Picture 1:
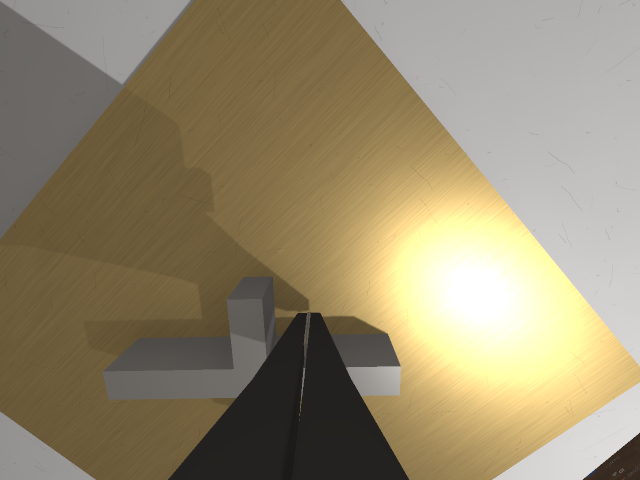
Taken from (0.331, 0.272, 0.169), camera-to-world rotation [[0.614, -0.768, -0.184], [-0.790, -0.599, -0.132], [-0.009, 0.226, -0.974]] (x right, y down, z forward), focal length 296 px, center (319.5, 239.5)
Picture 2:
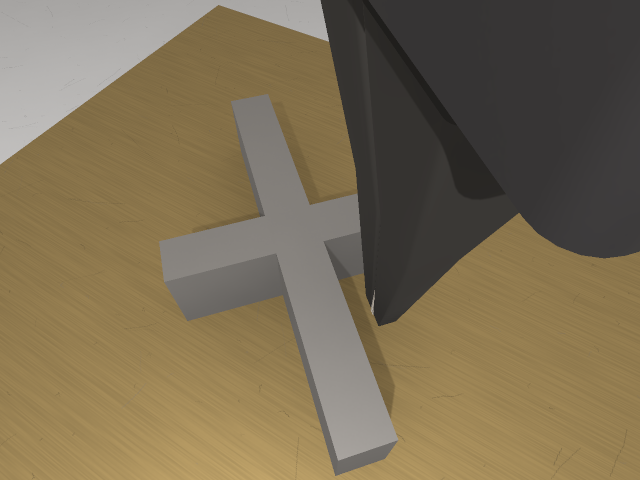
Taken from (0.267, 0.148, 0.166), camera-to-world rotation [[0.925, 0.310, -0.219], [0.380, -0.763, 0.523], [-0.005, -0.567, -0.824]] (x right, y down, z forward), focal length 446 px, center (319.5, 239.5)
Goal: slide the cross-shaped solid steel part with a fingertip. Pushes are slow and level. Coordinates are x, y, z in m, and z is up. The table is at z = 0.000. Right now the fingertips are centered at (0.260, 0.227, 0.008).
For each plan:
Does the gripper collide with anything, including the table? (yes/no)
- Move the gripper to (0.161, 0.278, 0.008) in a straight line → yes
